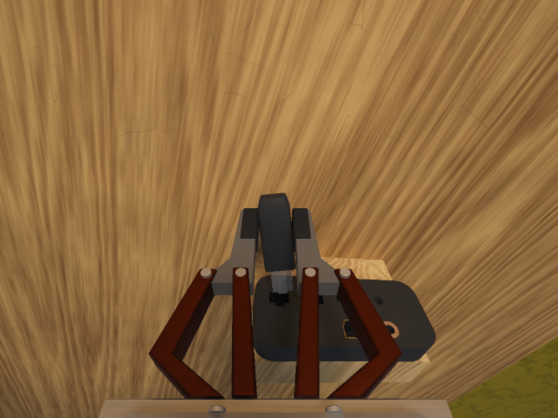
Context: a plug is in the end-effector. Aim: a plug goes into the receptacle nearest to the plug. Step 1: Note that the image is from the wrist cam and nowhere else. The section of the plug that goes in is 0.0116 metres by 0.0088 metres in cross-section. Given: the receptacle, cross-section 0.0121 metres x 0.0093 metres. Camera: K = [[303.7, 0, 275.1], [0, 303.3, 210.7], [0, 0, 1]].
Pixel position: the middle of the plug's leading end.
[283, 288]
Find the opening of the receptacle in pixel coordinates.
[279, 297]
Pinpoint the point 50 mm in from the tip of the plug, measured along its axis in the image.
[274, 208]
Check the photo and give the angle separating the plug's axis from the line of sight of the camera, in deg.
59°
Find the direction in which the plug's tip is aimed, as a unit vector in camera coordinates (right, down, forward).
[0.10, 0.95, 0.29]
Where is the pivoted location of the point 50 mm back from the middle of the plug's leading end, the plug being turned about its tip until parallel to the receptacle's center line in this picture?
[299, 225]
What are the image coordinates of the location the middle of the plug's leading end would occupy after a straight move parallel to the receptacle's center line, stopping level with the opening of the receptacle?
[281, 294]
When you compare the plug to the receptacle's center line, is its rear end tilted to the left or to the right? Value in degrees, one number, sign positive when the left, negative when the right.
+19
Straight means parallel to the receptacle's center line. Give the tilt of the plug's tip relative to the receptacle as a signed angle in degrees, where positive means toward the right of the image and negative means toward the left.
+19°
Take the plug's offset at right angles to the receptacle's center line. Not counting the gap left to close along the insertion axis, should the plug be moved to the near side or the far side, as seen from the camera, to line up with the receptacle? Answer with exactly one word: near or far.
near
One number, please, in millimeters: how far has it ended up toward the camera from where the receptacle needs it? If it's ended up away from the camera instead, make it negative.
-2.6 mm
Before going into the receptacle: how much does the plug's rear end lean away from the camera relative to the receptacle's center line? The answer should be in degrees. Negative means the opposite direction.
+18
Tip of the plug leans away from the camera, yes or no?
No
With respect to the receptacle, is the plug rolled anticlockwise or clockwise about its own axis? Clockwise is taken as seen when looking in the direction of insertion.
Clockwise
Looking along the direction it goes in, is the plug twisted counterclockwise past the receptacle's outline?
No.
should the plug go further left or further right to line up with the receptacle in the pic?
further left
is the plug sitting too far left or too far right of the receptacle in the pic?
too far right
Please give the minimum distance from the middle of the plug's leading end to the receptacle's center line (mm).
2.7 mm
